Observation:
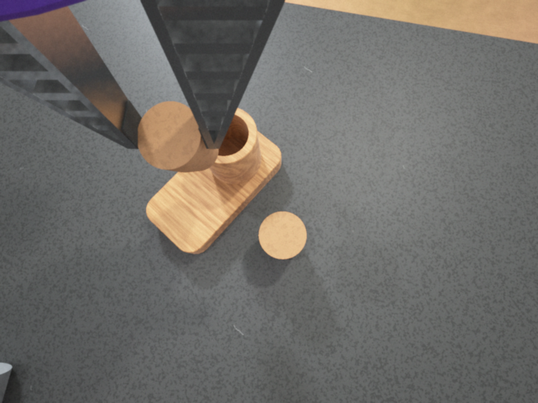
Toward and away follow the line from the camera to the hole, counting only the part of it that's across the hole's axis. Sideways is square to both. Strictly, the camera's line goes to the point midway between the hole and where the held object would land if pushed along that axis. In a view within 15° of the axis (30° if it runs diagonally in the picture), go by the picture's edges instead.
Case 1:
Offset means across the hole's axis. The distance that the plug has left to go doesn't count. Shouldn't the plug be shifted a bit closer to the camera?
No
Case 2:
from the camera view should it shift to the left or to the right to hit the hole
to the right
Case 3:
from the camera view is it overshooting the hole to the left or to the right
to the left
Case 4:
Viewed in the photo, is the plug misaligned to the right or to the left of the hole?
Left
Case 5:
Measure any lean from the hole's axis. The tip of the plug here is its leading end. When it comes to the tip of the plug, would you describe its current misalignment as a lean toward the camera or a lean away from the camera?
Away
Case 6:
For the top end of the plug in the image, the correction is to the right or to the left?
right
